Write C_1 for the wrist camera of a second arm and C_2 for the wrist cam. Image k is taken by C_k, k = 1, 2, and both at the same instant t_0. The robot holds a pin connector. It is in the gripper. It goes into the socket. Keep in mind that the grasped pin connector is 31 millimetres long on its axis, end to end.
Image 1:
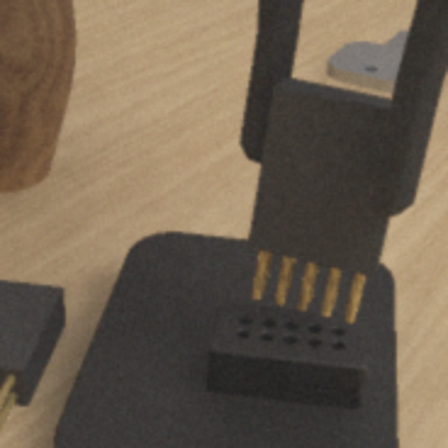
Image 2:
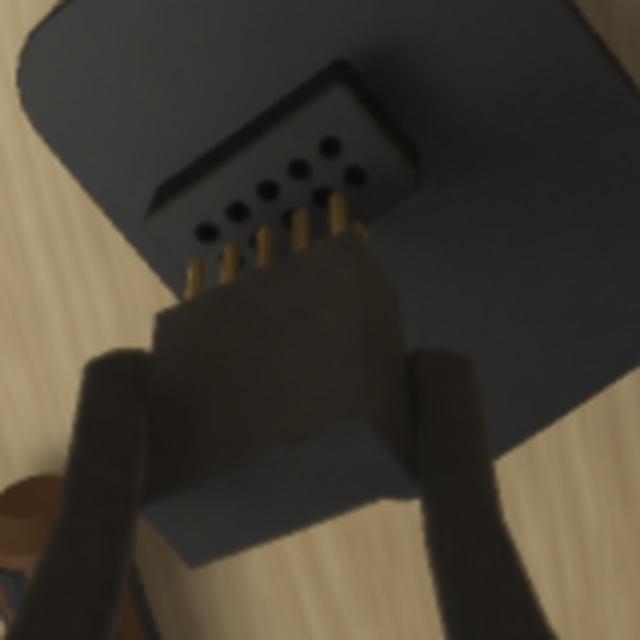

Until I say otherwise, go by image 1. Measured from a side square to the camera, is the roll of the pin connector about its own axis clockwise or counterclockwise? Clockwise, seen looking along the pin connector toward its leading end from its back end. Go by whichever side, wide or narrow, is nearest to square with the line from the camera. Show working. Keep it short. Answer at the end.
Across its leading end, its midline runs from (254, 292) to (355, 316)
Square to the camera, that would run from (253, 294) to (355, 314)
So it's rolled about 6° clockwise
Answer: clockwise

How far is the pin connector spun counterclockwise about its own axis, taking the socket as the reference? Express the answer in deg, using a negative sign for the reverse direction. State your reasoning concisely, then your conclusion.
Across its leading end, its midline runs from (254, 292) to (355, 316)
Matched to the socket, that would run from (253, 295) to (355, 313)
So it's rolled about 9° clockwise
Answer: -9

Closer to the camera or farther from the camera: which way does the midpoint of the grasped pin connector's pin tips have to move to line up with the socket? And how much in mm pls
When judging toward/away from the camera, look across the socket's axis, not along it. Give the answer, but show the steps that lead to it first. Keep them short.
Image 1: leading end at (304, 304), socket at (291, 332)
Image 2: leading end at (276, 247), socket at (280, 206)
Let g be the gap along the axis, d the offset away from image 1's camera, and s the offset to the right in image 1
s ≈ 1.5 mm
In image 1 it looks 4.3 mm out along the axis: 0.81 g + 0.59 d = 4.3
In image 2 it looks 0.2 mm across the axis (right is positive): 0.73 d - 0.68 s = 0.2
Solving: g = 4.1 mm, d = 1.7 mm
Answer: closer, 1.7 mm

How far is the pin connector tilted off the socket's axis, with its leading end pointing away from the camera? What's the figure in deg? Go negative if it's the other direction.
-11

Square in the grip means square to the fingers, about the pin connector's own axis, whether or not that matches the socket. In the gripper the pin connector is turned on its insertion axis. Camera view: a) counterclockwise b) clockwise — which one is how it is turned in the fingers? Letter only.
a

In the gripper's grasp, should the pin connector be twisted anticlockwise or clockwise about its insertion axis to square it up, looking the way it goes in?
Clockwise

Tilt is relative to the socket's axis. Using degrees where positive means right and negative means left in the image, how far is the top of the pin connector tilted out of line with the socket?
4°

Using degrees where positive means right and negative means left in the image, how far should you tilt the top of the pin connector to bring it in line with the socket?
-4°
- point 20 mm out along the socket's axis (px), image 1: (303, 215)
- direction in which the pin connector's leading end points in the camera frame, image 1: [-0.16, 0.90, 0.41]
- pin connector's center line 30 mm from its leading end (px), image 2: (275, 486)
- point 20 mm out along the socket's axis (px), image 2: (264, 301)
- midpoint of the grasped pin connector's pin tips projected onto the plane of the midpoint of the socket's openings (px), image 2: (279, 229)
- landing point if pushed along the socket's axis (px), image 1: (301, 326)
